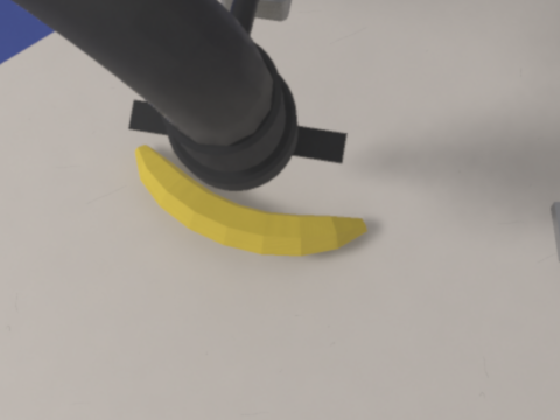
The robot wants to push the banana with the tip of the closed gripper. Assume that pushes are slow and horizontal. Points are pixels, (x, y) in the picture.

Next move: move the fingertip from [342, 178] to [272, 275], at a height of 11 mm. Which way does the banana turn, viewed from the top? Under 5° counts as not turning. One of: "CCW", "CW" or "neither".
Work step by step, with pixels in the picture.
In the picture, it goes mostly down.
The center of mass is at [236, 214].
The push's line passes right of the center of mass.
Pushing down, right of the center of mass, turns it clockwise.
Answer: CW
